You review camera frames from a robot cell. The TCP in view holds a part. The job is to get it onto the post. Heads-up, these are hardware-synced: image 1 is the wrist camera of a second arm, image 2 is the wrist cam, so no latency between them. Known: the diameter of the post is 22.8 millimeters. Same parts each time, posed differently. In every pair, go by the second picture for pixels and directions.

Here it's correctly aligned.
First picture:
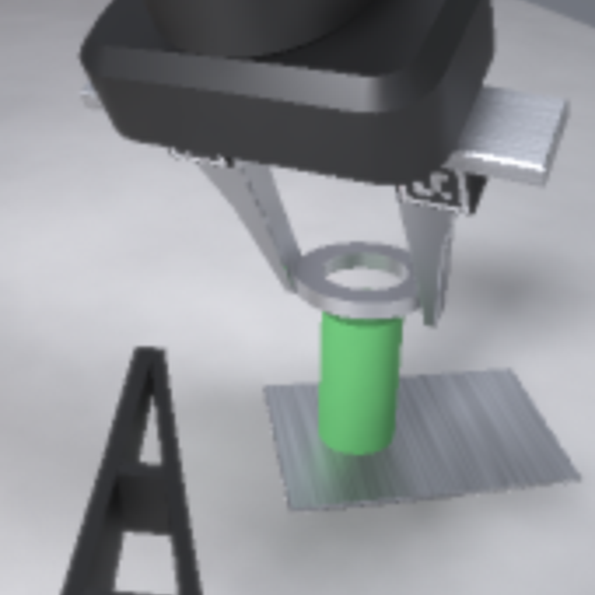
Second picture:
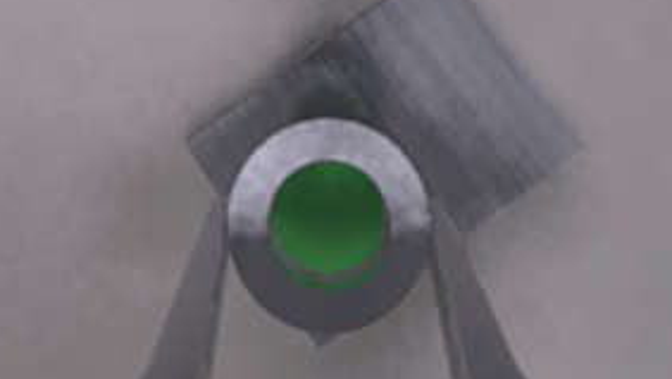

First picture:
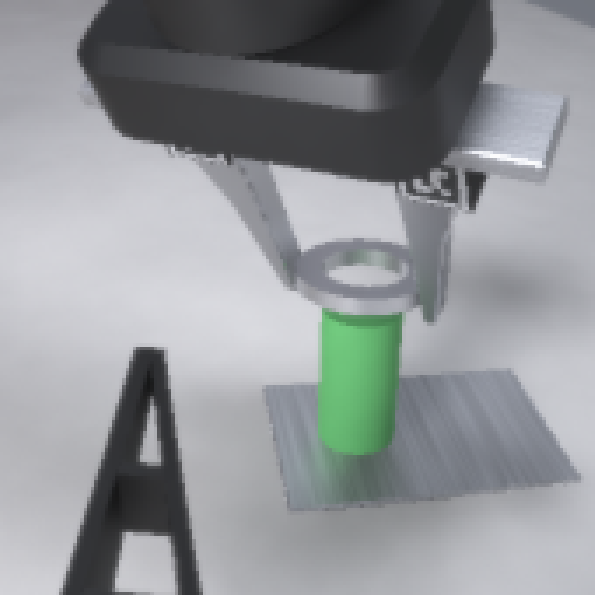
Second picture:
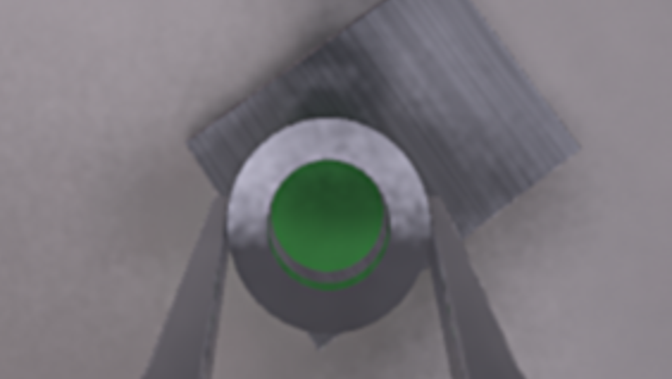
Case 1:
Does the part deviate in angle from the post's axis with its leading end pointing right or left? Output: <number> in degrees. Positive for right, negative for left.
0.0
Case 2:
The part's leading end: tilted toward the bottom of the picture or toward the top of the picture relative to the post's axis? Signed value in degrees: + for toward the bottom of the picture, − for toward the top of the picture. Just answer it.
0.1
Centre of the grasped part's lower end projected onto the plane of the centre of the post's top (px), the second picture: (327, 211)

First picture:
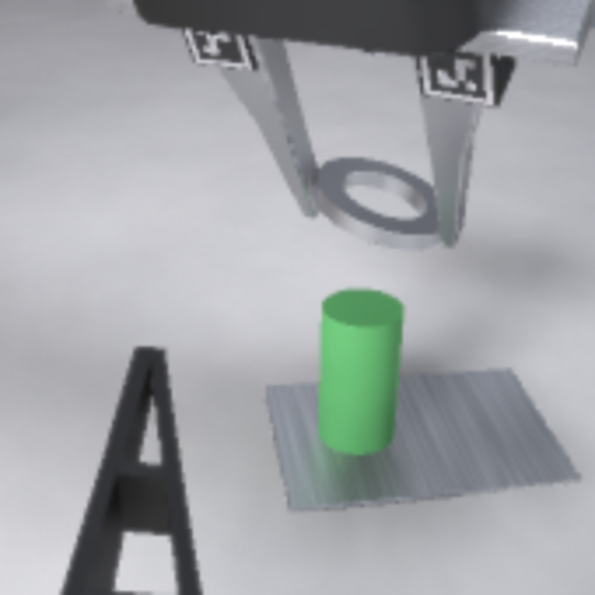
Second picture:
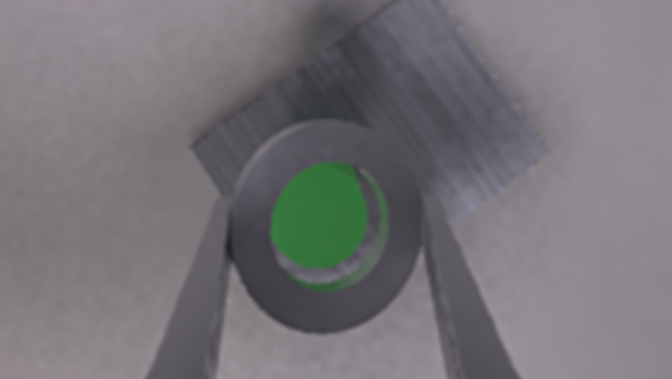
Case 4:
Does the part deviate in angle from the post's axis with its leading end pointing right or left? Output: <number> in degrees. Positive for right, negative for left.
-16.2
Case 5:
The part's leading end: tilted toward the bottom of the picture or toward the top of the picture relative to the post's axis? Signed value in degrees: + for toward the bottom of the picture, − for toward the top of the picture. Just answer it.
-1.1
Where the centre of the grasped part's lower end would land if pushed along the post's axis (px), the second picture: (321, 191)

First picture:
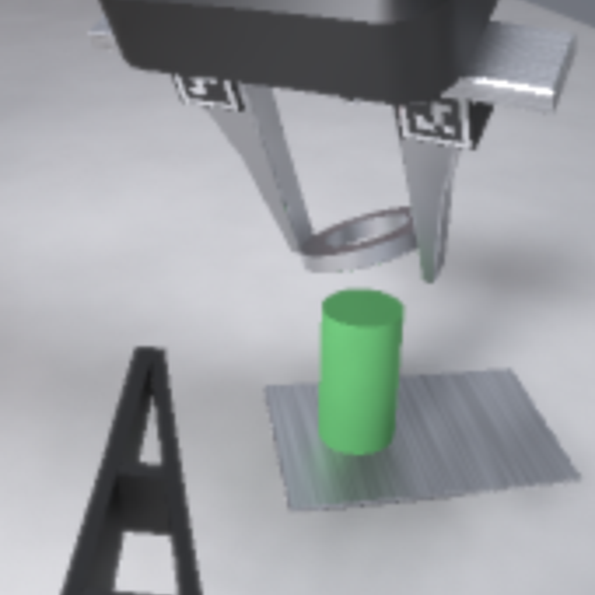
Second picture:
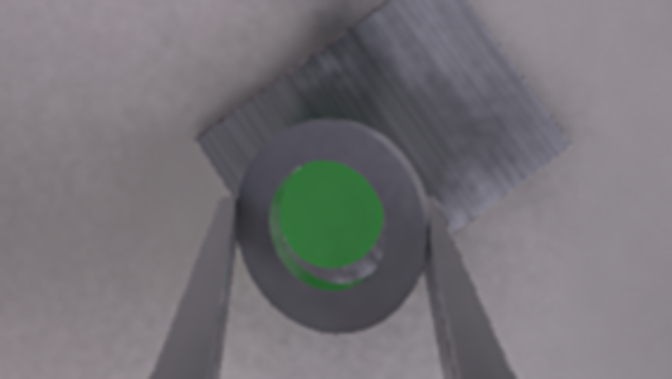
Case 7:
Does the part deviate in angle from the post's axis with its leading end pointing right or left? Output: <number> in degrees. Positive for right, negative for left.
20.7
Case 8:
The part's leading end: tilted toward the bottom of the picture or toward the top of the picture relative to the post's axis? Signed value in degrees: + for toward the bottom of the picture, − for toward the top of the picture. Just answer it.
0.7
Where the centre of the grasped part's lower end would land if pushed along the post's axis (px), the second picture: (332, 199)
